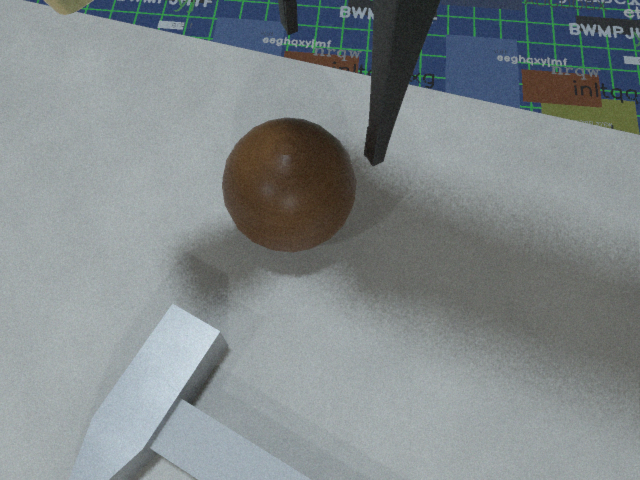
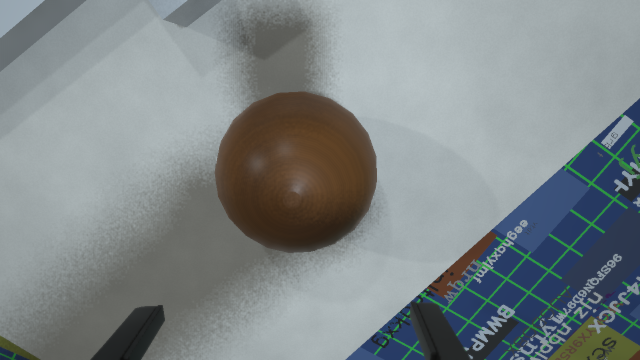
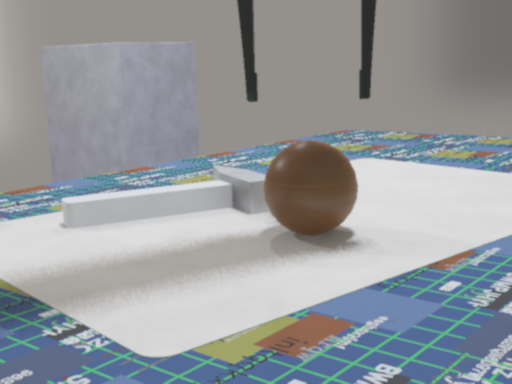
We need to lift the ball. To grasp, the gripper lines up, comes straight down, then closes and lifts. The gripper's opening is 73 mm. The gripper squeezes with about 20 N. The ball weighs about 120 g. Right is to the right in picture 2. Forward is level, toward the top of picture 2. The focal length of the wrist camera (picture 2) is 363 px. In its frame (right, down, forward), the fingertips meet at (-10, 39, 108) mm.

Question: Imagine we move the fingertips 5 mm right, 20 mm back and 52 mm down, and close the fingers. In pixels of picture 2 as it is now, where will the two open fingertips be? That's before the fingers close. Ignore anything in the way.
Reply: (228, 275) and (390, 273)

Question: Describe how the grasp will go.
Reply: The fingers miss it, and close on air.
